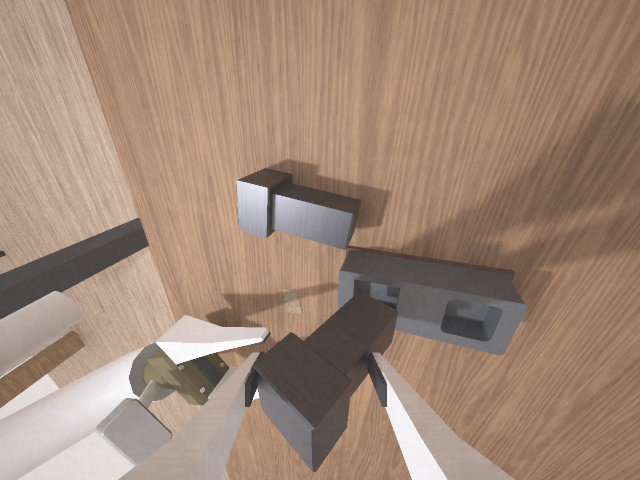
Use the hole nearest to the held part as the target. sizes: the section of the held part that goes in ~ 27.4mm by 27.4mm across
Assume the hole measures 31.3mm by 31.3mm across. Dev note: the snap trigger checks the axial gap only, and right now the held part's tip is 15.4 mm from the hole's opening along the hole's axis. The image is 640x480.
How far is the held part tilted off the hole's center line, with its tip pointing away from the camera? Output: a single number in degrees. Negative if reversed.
-1

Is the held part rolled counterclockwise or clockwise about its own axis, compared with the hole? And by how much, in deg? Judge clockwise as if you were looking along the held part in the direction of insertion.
clockwise, 1°

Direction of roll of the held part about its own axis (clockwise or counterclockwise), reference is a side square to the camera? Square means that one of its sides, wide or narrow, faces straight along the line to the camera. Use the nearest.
counterclockwise

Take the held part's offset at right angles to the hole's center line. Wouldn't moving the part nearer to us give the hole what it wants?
No

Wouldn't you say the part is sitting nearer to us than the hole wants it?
Yes

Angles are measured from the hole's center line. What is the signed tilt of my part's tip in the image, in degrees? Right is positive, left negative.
23°

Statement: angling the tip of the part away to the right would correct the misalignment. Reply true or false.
false

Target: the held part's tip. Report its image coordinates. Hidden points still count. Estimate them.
x=376, y=315

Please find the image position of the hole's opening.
x=374, y=300

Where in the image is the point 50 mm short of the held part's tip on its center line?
x=328, y=368

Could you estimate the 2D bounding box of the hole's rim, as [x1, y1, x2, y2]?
[352, 279, 400, 321]

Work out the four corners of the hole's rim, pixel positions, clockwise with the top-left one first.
x=354, y=279, x=400, y=287, x=394, y=321, x=352, y=311

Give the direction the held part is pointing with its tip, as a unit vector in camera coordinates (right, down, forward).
[0.68, -0.36, 0.64]

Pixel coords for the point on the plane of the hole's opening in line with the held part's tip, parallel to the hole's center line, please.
x=379, y=299

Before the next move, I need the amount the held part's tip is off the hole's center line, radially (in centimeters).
0.37 cm
